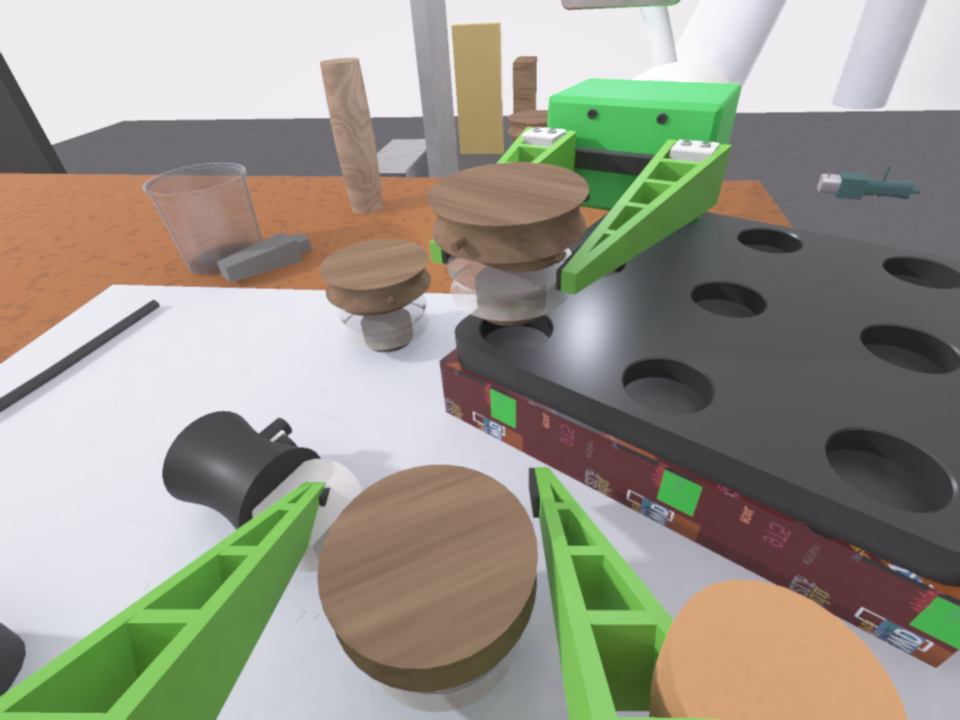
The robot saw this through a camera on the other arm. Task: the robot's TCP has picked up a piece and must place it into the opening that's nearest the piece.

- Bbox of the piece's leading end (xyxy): [479, 289, 544, 325]
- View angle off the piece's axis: 56°
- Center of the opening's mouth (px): [515, 326]

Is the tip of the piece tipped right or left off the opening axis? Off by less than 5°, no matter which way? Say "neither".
neither
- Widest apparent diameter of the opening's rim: 72 px
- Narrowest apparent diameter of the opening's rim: 41 px
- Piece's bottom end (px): [511, 306]
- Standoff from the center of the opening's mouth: 9.9 mm

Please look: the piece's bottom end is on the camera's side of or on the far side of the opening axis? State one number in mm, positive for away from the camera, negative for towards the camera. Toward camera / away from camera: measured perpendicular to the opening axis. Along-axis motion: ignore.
-1.3
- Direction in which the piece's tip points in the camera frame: [0.08, 0.76, 0.64]
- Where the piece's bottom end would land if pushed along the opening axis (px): [511, 328]
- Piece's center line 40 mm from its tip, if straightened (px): [510, 200]
